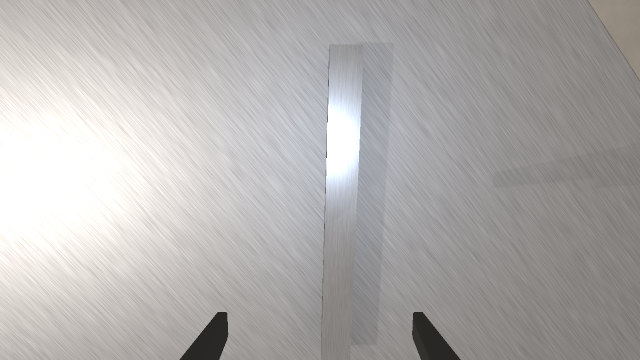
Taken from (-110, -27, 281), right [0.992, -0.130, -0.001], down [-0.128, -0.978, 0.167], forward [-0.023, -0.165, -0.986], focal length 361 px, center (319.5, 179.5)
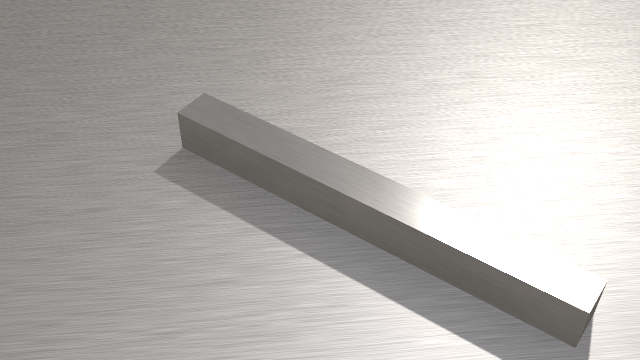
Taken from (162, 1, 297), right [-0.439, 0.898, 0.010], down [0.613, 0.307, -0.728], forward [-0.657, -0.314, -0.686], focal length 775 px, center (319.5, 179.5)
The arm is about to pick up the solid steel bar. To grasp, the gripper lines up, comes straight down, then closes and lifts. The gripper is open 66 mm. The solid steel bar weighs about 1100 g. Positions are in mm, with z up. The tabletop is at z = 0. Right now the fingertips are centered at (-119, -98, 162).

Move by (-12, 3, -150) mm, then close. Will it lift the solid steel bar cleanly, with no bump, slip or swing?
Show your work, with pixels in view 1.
Open fingertips: (261, 212) and (347, 212)
Their height above the table: 12 mm
Way in: a finger hits the solid steel bar at (352, 212).
Answer: No

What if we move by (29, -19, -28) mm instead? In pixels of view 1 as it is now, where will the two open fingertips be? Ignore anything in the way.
(315, 318) and (465, 318)

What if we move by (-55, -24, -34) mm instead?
(138, 343) and (280, 343)
